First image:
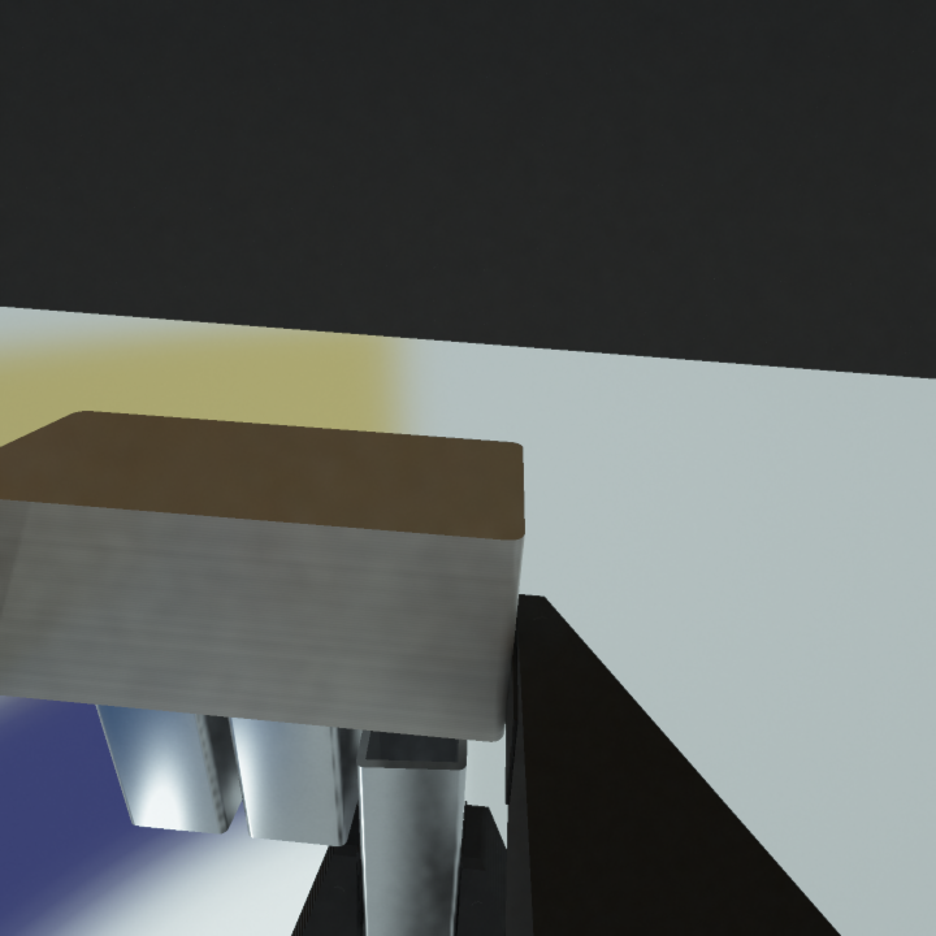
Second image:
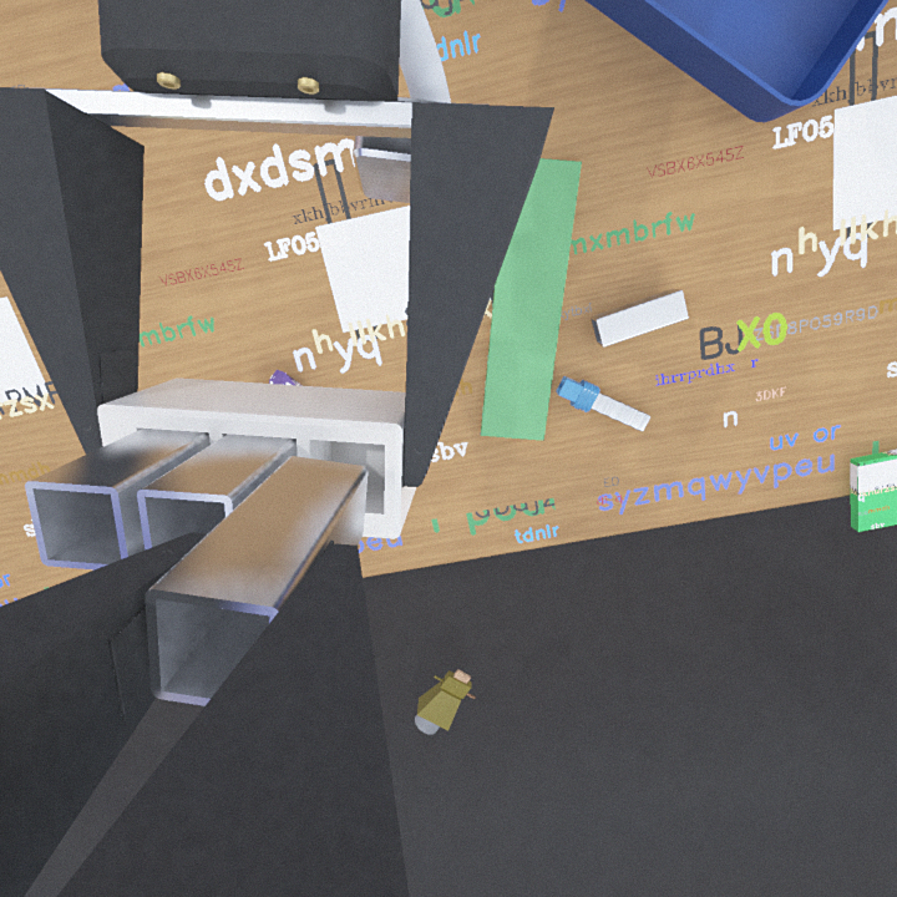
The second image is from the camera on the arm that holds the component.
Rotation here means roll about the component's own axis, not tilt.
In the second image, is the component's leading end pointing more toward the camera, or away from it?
Away
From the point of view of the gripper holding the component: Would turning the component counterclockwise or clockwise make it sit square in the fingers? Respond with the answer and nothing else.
Counterclockwise
